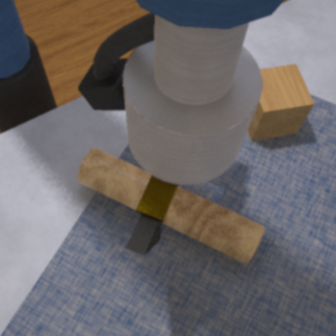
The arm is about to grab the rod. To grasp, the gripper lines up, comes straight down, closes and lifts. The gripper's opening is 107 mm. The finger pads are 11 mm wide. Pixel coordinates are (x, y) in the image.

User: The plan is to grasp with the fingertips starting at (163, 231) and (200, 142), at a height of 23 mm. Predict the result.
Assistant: It's held firmly, and lifts cleanly.
